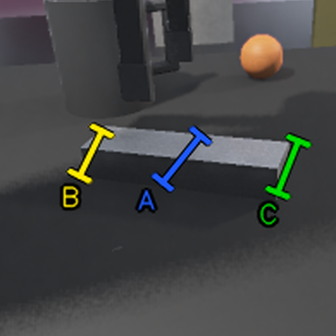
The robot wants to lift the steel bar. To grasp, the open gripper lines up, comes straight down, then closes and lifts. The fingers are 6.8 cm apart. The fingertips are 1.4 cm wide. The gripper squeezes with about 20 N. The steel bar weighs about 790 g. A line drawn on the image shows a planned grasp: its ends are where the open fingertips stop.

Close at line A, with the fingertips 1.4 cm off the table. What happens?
It's held firmly, and lifts cleanly.
